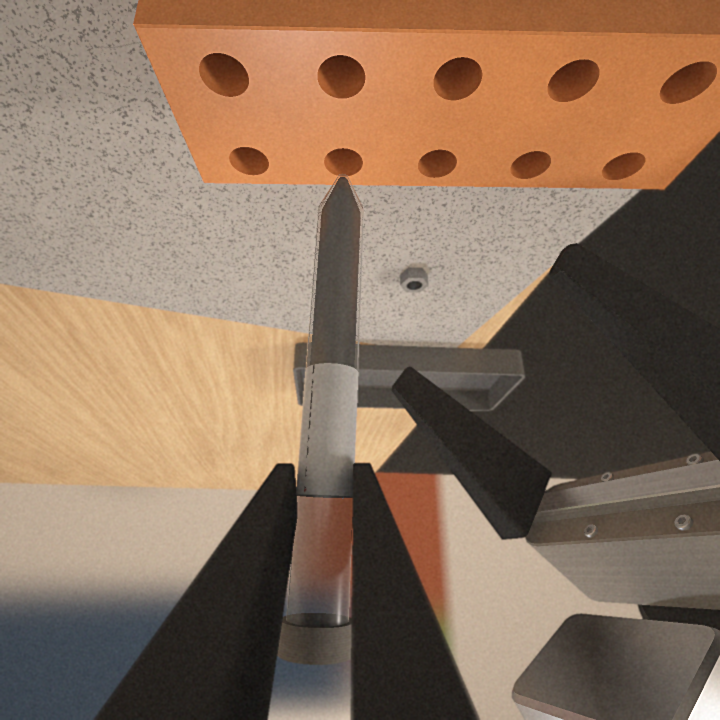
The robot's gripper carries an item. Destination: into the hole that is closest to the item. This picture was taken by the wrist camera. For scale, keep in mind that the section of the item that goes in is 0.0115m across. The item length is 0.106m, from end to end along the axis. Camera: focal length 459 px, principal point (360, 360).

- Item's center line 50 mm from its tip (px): (332, 361)
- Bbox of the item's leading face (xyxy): [337, 173, 348, 181]
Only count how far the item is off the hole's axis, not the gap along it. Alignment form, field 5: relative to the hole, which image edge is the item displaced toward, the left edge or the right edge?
Right edge
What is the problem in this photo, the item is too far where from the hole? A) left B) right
B
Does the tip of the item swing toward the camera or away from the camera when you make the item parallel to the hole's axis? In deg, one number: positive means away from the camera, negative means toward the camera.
-0.5
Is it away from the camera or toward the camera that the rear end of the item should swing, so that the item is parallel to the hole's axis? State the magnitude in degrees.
Away, 0.5 degrees
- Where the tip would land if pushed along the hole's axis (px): (345, 78)
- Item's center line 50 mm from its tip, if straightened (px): (339, 361)
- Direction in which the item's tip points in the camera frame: [0.03, -0.94, 0.33]
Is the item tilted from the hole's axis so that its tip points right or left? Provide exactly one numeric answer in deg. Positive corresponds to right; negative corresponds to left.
+1.8
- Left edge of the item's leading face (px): (337, 177)
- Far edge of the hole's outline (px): (341, 98)
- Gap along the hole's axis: 34 mm
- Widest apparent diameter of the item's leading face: 11 px
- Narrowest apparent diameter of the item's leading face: 8 px
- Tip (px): (343, 177)
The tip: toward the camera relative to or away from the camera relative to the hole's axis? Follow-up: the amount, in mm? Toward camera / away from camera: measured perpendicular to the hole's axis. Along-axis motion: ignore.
0 mm
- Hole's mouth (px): (341, 77)
